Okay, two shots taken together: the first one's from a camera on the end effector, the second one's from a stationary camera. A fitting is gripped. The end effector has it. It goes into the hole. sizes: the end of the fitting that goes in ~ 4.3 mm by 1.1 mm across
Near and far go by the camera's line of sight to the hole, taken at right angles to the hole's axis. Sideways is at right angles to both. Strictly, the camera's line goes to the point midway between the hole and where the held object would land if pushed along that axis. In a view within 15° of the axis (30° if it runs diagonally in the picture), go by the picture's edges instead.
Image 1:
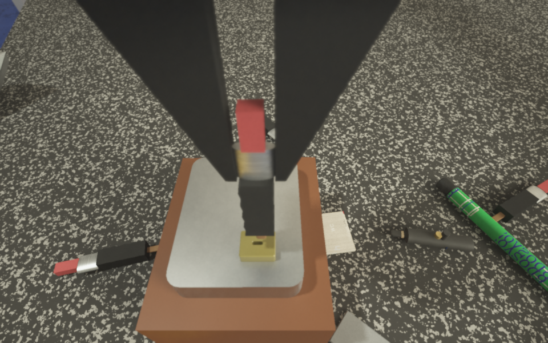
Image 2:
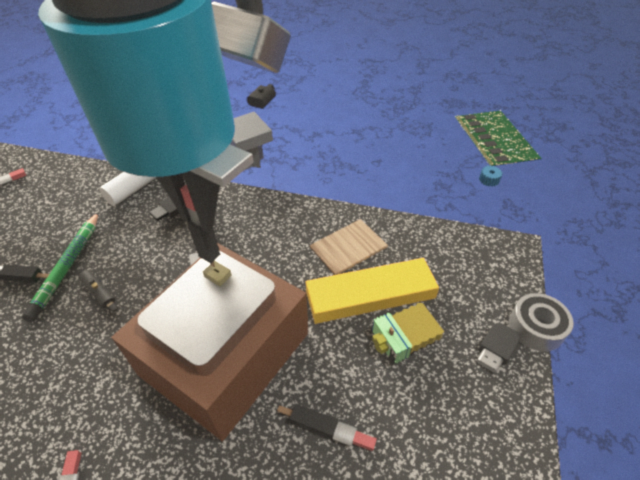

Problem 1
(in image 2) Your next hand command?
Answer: Shift the fitting 1.3 mm to the right and 1.4 mm toward the viewer. Then push it straight in.

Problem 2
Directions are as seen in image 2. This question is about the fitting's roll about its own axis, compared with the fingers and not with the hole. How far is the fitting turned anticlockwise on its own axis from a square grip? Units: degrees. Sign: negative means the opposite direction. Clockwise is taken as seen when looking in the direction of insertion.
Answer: 0
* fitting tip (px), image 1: (261,238)
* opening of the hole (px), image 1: (257,242)
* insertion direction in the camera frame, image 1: [0.01, 0.64, 0.77]
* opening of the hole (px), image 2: (216,270)
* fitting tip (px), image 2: (212,265)
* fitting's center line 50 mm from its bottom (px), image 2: (196,213)
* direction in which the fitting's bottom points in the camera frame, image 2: [0.02, 0.67, 0.75]
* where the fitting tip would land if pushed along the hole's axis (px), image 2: (214,269)
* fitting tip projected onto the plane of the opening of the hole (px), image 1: (261,242)

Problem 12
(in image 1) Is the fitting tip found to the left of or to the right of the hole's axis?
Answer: right

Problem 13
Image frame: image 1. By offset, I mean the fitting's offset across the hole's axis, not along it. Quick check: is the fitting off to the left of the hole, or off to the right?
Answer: It's off to the right.
